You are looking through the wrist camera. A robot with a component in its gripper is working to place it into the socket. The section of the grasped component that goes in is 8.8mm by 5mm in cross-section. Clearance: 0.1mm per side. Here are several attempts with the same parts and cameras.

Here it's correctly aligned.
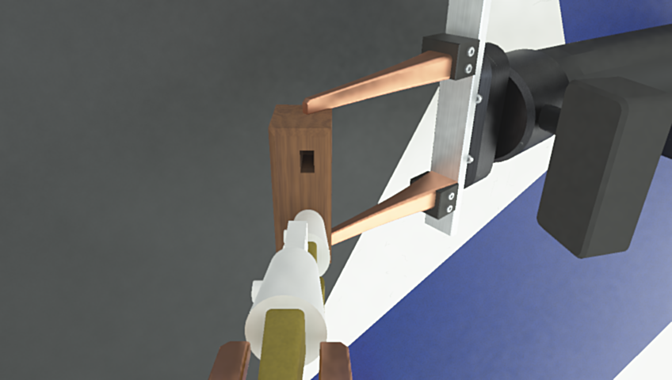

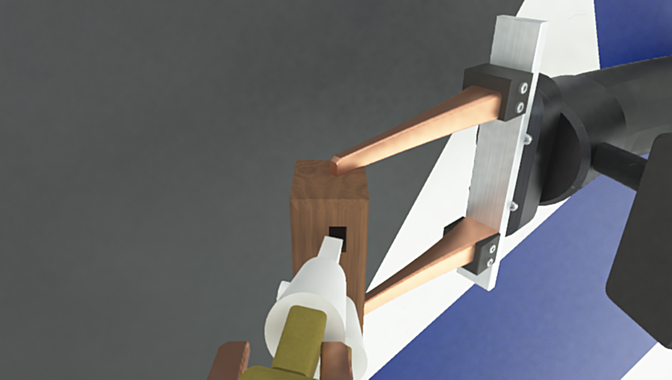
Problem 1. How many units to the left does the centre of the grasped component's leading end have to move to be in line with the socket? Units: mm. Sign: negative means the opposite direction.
-1.7
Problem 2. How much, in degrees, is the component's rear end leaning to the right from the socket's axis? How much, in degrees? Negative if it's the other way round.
-8
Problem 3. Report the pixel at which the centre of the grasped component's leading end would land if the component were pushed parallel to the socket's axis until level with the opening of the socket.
(331, 240)

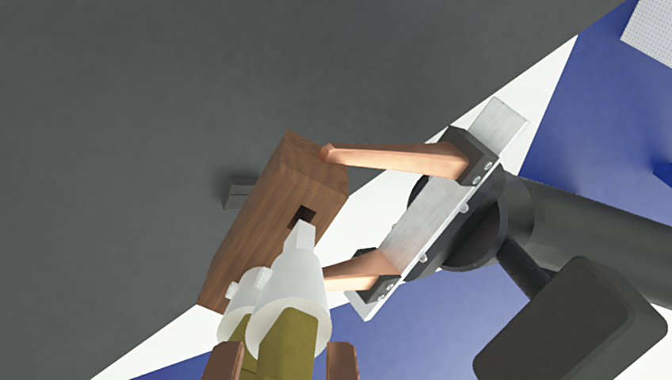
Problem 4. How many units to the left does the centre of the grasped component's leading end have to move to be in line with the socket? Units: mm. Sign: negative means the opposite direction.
0.0
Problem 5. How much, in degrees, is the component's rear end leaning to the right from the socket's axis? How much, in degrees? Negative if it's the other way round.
0
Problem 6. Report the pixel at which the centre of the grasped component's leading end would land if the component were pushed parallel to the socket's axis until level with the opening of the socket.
(301, 220)

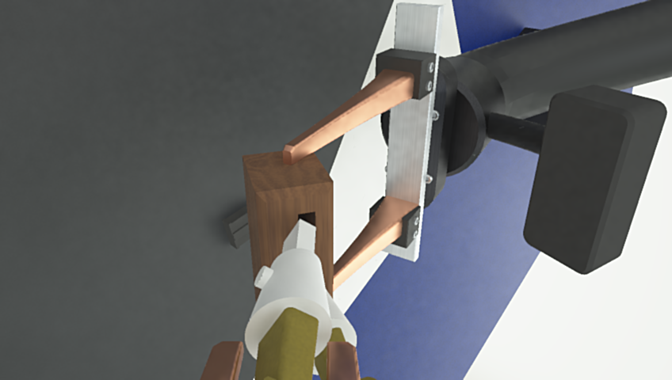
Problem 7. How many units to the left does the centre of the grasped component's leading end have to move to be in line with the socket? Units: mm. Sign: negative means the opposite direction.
-2.7
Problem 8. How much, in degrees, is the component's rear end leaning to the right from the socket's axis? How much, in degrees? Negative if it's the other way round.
-17
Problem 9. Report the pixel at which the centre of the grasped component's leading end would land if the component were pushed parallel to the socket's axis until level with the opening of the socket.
(295, 223)

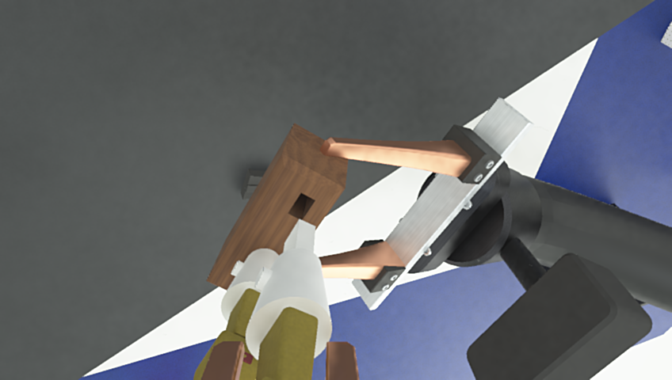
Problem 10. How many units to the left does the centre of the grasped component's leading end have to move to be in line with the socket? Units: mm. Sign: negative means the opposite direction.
1.5
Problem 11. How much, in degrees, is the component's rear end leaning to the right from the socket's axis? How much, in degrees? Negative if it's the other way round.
4
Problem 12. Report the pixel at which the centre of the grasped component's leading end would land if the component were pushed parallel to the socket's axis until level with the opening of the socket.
(308, 197)

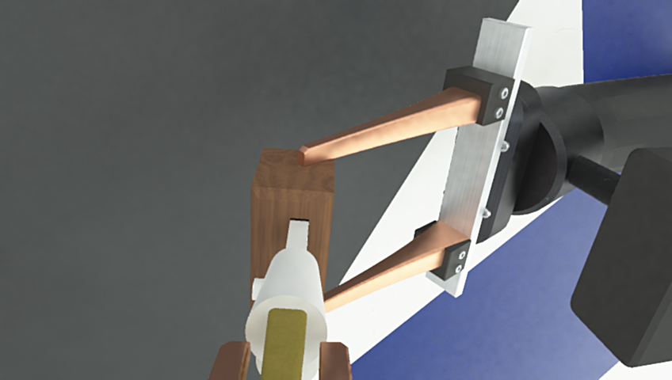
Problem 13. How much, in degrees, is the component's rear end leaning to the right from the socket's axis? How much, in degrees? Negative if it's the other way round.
0
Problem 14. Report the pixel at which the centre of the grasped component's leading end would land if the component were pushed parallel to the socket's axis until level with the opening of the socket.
(298, 232)
